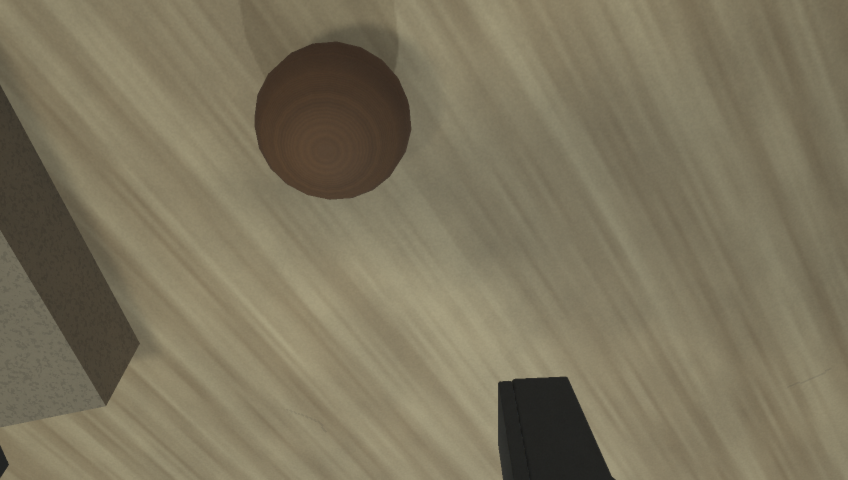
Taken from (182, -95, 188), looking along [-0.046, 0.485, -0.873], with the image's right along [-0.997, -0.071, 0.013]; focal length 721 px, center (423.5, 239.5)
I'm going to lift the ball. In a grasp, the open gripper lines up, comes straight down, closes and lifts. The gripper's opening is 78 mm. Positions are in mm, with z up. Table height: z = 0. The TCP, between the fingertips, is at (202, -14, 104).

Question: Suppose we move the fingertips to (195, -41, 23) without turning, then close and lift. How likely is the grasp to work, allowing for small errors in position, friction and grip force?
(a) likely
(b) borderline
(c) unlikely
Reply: a

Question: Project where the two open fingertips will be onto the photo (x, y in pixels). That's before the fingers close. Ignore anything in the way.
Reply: (178, 102) and (508, 86)
